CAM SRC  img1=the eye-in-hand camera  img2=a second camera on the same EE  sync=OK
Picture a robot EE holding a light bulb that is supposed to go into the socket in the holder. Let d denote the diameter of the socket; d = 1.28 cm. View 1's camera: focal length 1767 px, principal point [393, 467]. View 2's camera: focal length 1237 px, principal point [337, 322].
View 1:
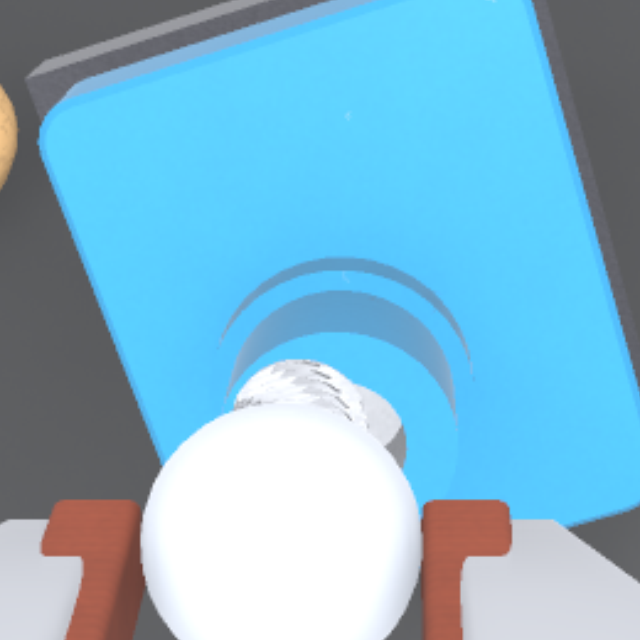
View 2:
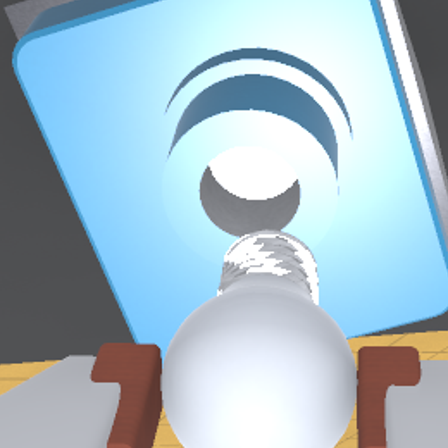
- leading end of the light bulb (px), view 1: [299, 420]
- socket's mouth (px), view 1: [337, 446]
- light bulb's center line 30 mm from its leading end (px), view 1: [277, 572]
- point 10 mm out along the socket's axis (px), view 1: [334, 489]
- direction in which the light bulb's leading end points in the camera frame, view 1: [0.00, -0.38, 0.92]
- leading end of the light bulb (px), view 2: [270, 271]
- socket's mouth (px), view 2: [250, 193]
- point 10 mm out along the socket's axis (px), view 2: [245, 228]
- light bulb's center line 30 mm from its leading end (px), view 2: [257, 410]
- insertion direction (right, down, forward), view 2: [0.00, -0.51, 0.86]
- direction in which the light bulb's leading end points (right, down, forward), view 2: [0.00, -0.51, 0.86]
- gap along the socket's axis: 9 mm
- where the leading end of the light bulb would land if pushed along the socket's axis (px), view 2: [273, 237]
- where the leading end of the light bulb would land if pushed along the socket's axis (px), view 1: [305, 384]

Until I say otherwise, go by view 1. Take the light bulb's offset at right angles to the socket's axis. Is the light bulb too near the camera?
Yes

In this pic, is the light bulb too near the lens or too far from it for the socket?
Too near

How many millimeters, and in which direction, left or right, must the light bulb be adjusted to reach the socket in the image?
4 mm, right

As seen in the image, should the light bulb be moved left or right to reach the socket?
Right

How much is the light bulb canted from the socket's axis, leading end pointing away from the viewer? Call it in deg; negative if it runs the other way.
0
